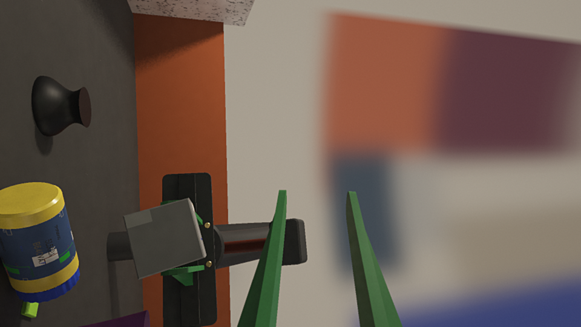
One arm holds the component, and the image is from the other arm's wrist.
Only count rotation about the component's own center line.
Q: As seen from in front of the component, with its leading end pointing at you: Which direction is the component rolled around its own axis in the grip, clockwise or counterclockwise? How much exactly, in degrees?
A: 13° counterclockwise

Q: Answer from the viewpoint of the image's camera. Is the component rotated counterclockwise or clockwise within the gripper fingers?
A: Counterclockwise
